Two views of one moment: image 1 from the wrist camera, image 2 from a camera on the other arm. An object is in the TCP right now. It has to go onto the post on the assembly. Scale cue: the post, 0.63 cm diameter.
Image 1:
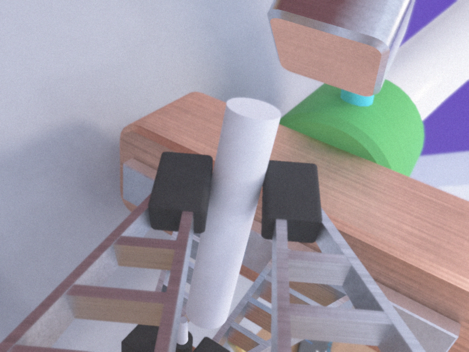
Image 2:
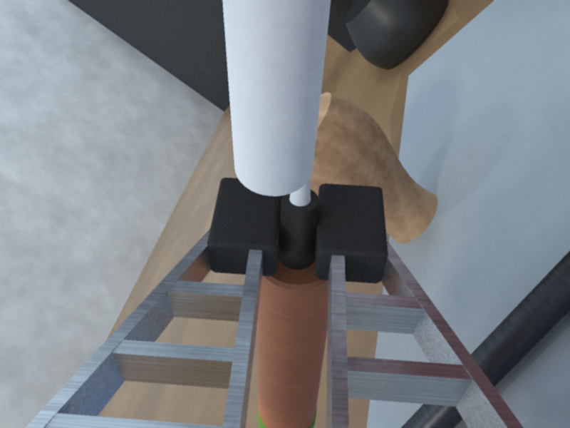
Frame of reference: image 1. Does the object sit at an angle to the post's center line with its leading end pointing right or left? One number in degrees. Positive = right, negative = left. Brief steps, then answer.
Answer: Leading end at [206, 312]
50 mm back along its center line: [248, 129]
If it were straight, that would be at [228, 147]
The difference has a component of 20.0 px right
At about 5.41 px/mm, that's 20.0 / 5.41 = 3.7 mm
Its rear end leans asin(3.7 / 50) = 4° that way, so its leading end points left
Answer: -4

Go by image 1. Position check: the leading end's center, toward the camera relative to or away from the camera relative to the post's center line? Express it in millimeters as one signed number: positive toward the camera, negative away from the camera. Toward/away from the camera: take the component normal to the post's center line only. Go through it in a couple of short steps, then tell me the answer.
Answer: Image 1: leading end at [206, 312], post at [183, 319]
Image 2: leading end at [273, 166], post at [302, 154]
Let g be the gap along the axis, d the offset away from image 1's camera, and s the offset to the right in image 1
s ≈ 5.5 mm
In image 1 it looks 2.0 mm out along the axis: 0.54 g + 0.84 d - 0.04 s = 2.0
In image 2 it looks -1.9 mm out along the axis: 0.8 g - 0.52 d - 0.3 s = -1.9
Solving: g = 1.0 mm, d = 2.0 mm
Answer: -2.0

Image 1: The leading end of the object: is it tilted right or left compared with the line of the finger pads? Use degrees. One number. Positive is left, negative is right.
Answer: +7

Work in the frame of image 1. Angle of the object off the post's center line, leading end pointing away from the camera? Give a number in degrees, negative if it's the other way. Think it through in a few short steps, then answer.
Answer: If it were straight, the object would be seen about 34° from end-on
It's seen about 43° from end-on
Its rear end leans 43 - 34 = 9° away from the camera, so its leading end points toward the camera
Answer: -9

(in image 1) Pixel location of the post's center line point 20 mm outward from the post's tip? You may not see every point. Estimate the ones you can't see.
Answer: [187, 266]

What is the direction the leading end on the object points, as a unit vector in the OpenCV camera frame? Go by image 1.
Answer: [-0.19, 0.86, 0.48]

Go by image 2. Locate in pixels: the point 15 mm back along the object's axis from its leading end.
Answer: [275, 77]

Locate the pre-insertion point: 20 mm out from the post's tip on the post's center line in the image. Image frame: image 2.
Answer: [311, 15]

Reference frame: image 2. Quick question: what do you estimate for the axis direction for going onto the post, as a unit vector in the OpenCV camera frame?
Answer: [-0.02, 0.73, 0.69]

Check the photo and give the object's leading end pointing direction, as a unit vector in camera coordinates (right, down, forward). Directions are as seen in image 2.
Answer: [-0.02, 0.60, 0.80]

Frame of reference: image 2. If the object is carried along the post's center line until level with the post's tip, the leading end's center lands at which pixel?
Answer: [273, 172]

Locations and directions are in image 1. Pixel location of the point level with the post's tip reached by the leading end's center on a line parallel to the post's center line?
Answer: [206, 315]

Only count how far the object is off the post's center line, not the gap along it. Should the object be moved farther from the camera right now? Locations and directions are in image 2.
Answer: Yes

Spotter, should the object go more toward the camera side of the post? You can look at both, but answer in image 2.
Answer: No
